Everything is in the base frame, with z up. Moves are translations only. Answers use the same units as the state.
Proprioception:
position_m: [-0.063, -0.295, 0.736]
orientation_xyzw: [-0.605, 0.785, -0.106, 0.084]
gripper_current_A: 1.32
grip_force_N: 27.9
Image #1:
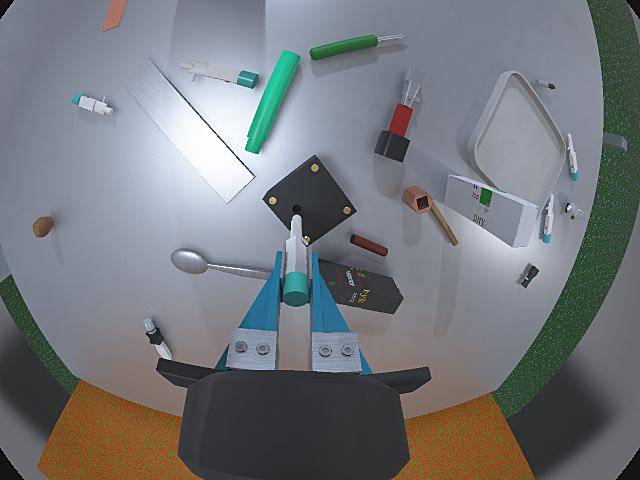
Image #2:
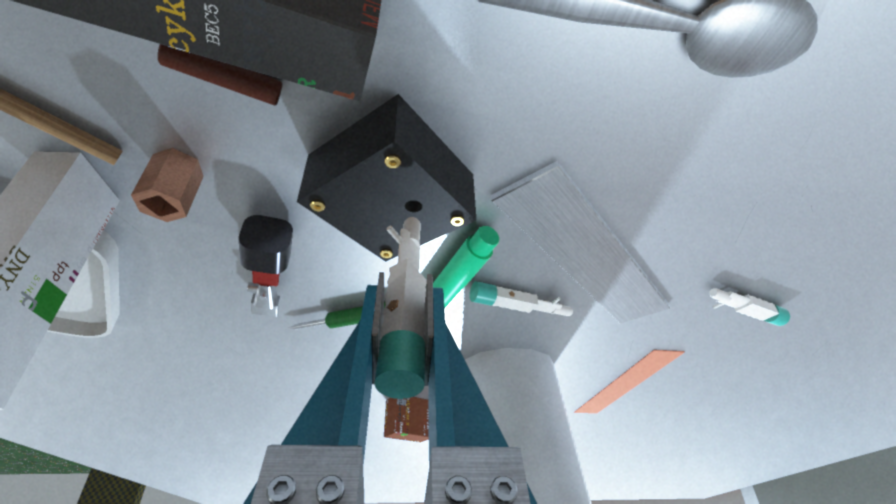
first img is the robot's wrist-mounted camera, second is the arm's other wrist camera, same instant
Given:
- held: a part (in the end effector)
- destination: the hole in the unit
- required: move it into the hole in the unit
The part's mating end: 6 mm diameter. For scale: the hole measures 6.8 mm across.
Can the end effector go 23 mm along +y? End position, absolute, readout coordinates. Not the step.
[-0.063, -0.272, 0.736]

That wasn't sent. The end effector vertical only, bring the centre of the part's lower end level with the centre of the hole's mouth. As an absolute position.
[-0.063, -0.295, 0.726]
